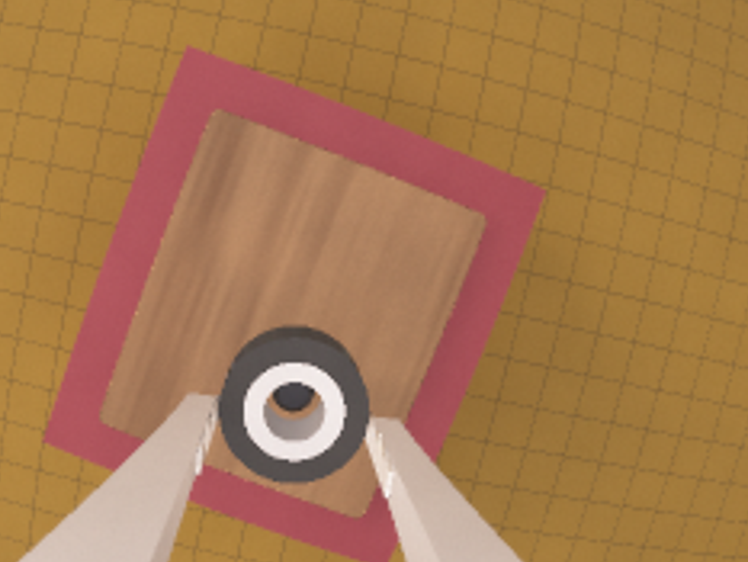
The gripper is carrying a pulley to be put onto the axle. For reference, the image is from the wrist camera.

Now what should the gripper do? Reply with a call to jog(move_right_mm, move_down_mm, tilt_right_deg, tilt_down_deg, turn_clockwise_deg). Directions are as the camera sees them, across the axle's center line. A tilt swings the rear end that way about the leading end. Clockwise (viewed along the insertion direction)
jog(0.0, 0.5, 0, 0, 0)
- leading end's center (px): x=293, y=392
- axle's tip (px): x=293, y=393
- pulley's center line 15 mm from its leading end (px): x=294, y=409
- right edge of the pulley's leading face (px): x=361, y=392
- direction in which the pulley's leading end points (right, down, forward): [-0.01, -0.09, 1.00]

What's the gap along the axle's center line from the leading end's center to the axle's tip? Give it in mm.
Hard to tell when looking along the axis: probably 0 to 17 mm. A look from the side would help.
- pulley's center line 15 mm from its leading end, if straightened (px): x=294, y=409
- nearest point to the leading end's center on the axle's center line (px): x=293, y=395
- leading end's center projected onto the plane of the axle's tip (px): x=293, y=391
